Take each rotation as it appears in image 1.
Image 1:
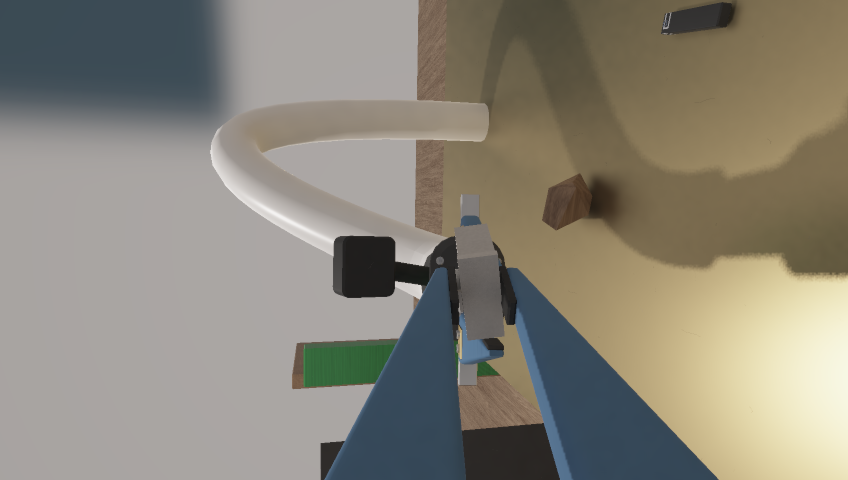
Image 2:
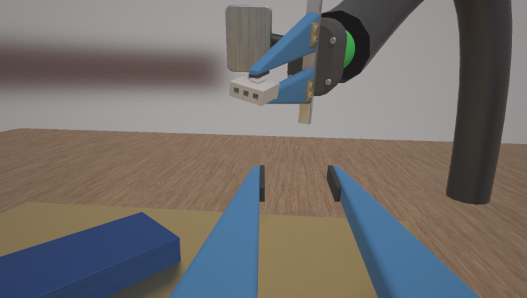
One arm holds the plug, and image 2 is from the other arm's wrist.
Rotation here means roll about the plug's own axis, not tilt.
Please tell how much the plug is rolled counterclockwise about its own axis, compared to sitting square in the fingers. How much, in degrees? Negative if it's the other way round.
8
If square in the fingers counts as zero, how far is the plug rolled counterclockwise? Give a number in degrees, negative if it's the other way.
8
